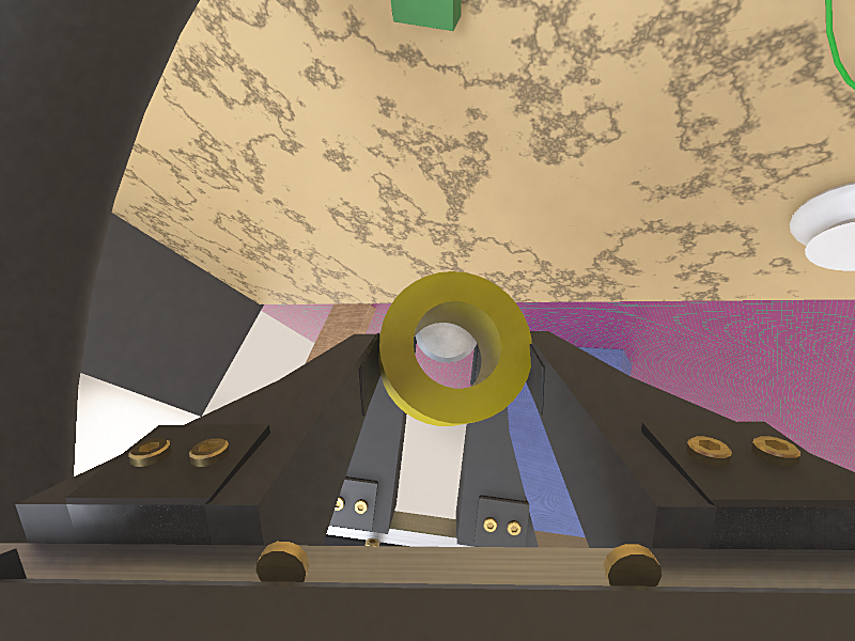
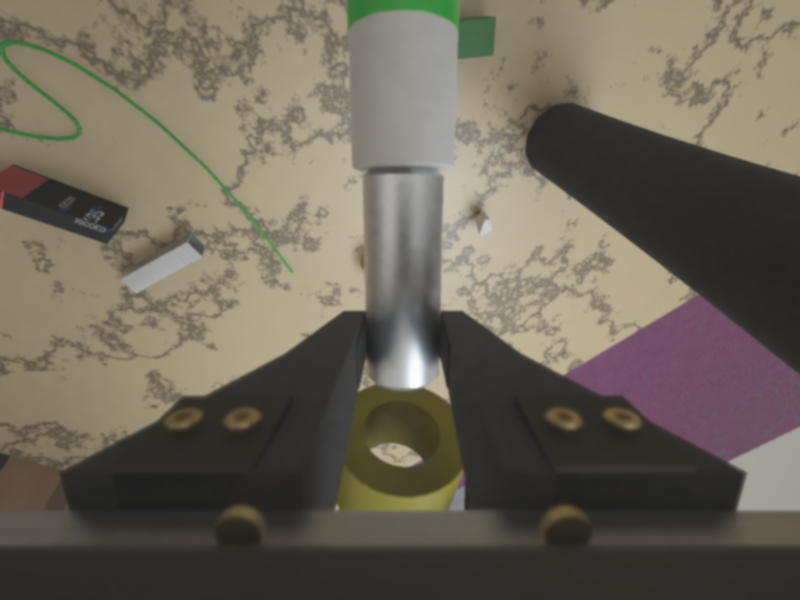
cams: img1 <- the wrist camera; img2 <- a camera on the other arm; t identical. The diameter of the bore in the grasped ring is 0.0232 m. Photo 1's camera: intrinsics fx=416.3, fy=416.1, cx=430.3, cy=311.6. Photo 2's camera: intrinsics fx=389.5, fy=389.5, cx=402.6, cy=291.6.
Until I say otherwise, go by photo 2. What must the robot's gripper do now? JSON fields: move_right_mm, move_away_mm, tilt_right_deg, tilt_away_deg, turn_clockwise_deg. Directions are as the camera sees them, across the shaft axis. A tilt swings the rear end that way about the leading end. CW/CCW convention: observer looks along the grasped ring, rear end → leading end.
{"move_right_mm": 0.3, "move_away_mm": 8.0, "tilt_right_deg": 8, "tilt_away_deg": -19, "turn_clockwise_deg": 0}
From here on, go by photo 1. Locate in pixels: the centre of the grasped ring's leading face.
[444, 358]
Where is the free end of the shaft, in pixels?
[447, 330]
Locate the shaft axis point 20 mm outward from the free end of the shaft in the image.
[446, 334]
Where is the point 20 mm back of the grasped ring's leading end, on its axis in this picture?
[456, 344]
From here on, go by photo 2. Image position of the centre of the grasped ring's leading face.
[402, 430]
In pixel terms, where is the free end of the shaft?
[403, 377]
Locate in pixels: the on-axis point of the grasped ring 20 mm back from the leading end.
[393, 471]
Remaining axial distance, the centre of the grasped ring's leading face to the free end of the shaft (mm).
13.5 mm
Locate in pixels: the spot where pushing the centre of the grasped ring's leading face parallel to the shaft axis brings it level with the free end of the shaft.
[402, 389]
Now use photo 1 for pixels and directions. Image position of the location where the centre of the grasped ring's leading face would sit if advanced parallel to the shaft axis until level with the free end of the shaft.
[445, 354]
